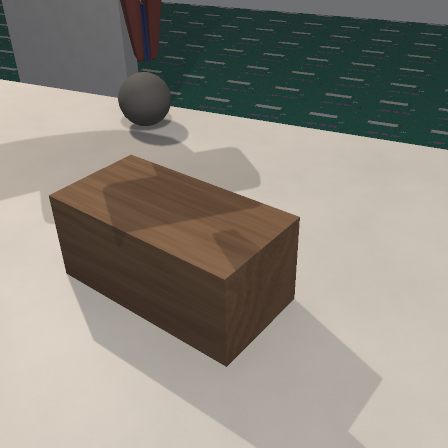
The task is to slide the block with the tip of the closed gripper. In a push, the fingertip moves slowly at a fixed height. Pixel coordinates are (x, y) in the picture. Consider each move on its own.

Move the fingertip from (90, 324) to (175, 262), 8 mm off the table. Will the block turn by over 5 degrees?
Yes.

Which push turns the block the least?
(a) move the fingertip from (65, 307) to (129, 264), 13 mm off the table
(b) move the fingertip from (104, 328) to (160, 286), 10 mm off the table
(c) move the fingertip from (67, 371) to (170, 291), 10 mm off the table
(b)

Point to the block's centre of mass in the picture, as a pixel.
(172, 247)

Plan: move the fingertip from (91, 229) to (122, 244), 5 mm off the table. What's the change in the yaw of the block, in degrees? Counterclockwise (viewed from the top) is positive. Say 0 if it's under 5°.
0

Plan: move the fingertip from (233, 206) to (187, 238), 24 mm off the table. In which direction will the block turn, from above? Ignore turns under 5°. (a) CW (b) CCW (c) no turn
c

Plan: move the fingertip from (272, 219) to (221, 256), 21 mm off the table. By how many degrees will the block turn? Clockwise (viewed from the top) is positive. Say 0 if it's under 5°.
19
